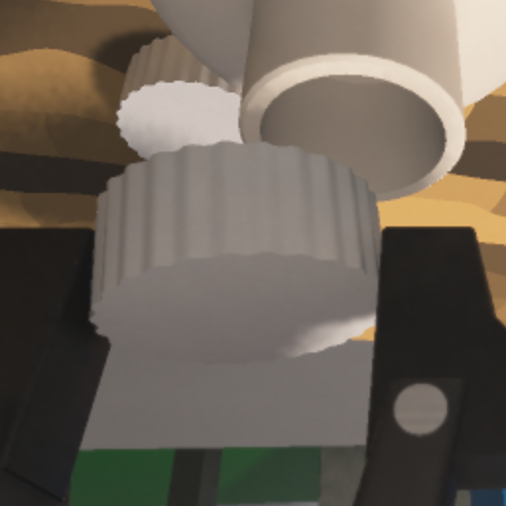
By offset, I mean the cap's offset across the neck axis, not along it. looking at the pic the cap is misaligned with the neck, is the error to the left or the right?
to the left

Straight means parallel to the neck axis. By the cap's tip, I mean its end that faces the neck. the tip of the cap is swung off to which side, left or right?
left

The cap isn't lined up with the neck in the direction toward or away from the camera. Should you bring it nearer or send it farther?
Nearer

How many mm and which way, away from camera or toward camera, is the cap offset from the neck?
10.7 mm away from the camera.

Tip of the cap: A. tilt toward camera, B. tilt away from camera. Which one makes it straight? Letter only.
B
